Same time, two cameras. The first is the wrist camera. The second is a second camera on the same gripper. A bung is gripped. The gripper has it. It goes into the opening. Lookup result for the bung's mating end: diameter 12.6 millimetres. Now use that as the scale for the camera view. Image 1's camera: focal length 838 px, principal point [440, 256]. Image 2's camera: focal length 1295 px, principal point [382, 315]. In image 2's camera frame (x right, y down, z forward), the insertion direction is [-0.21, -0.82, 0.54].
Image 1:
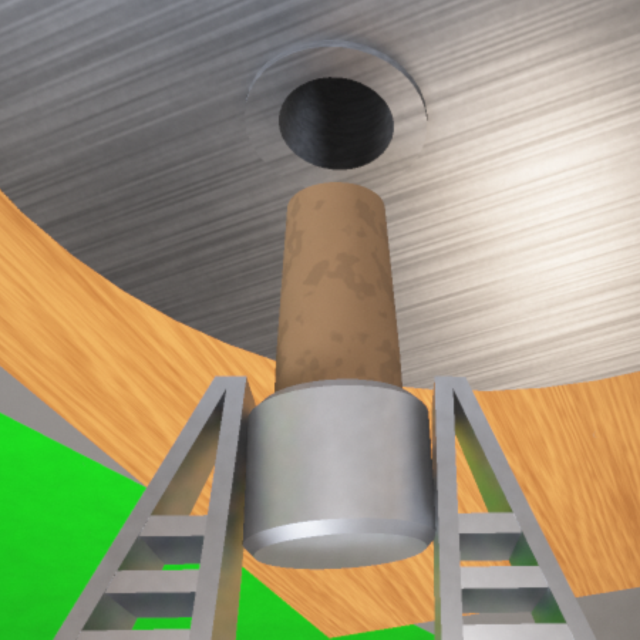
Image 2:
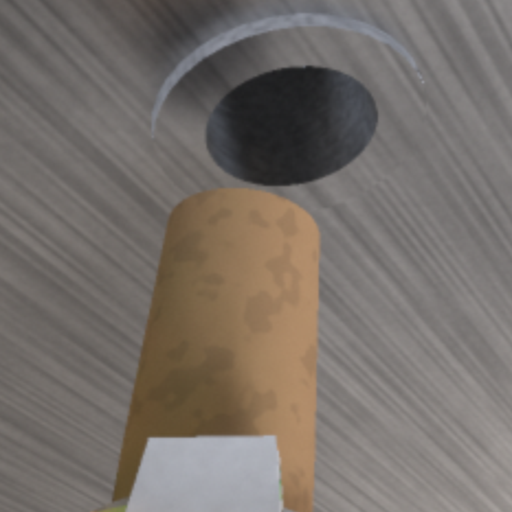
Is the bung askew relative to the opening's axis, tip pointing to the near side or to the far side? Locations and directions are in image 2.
near side

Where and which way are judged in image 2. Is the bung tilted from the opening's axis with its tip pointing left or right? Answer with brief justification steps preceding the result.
Tip at [243, 232]
10 mm back along its center line: [230, 352]
If it were straight, that would be at [265, 346]
The difference has a component of 35.9 px left
At about 14.67 px/mm, that's 35.9 / 14.67 = 2.4 mm
Its back end leans asin(2.4 / 10) = 14° that way, so its tip points right
Answer: right
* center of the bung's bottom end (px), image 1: [336, 210]
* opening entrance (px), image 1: [336, 125]
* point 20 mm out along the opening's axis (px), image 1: [325, 247]
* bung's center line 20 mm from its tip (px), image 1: [338, 374]
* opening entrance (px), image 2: [292, 129]
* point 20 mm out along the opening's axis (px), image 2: [341, 344]
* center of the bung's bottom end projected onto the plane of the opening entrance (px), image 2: [226, 141]
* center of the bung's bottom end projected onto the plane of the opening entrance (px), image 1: [340, 160]

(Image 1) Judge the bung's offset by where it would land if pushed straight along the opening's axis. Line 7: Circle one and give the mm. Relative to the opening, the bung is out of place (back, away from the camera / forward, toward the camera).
Back, away from the camera, 5.0 mm

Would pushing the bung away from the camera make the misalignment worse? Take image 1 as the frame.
Yes

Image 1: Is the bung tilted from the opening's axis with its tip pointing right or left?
left

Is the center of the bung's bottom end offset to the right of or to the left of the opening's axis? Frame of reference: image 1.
right
